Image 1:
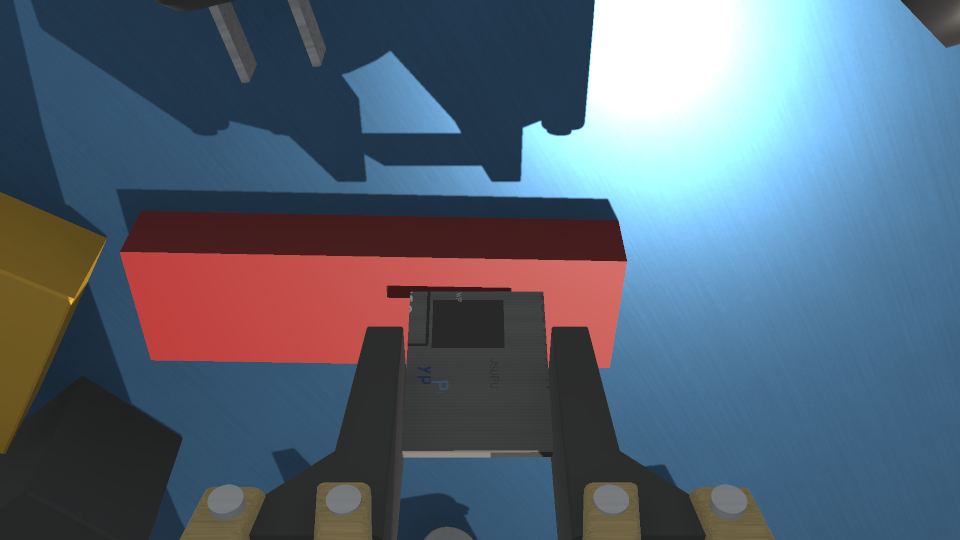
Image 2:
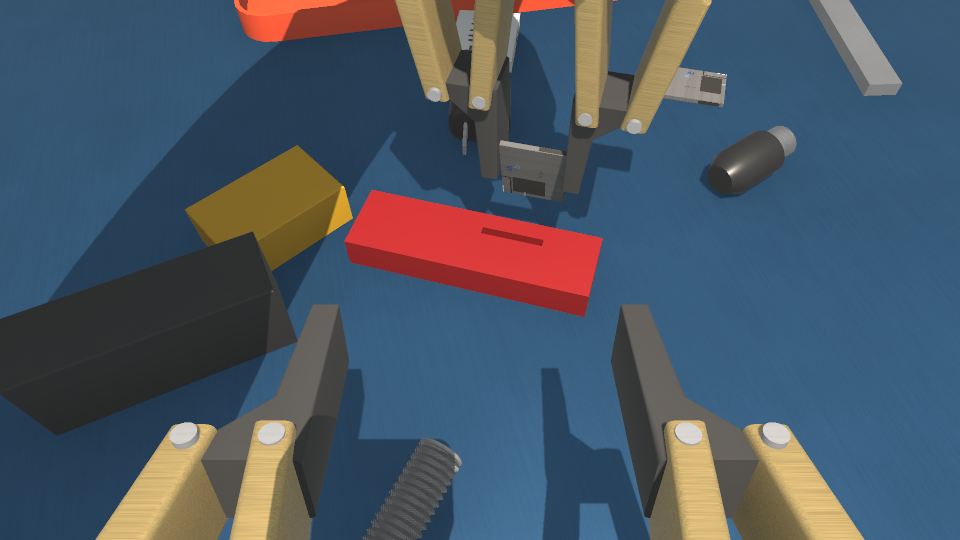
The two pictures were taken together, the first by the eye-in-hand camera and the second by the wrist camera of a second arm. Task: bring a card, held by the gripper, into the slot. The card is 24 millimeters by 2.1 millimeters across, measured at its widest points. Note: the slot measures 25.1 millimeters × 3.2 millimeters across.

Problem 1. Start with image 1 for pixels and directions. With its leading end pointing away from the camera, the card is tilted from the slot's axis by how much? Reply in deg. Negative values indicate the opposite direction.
-13
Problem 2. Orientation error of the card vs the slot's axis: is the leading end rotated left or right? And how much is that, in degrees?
Left, 1 deg
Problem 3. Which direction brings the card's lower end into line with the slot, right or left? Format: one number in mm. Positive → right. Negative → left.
-5.3
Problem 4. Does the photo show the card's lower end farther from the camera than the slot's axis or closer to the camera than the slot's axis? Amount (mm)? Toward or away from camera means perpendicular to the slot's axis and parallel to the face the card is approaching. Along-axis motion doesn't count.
Closer, 11.4 mm
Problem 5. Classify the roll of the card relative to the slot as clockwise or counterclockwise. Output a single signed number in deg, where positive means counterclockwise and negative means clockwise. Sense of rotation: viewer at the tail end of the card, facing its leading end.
1
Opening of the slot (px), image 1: (449, 292)
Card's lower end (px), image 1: (476, 294)
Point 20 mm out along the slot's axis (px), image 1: (446, 362)
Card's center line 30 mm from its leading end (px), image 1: (477, 443)
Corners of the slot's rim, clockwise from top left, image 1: (386, 285), (511, 287), (510, 299), (387, 297)
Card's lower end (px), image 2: (533, 194)
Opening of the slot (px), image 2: (512, 236)
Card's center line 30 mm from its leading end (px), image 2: (533, 151)
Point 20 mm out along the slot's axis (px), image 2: (513, 202)
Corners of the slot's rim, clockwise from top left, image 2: (483, 227), (543, 240), (541, 246), (480, 232)
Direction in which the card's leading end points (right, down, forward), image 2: [0.08, 0.40, 0.91]
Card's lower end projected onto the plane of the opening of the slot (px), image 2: (532, 218)
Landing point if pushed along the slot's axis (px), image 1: (476, 248)
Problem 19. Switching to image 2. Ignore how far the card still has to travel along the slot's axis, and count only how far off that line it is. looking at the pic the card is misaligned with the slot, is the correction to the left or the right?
to the left
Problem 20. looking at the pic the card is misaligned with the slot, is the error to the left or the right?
to the right
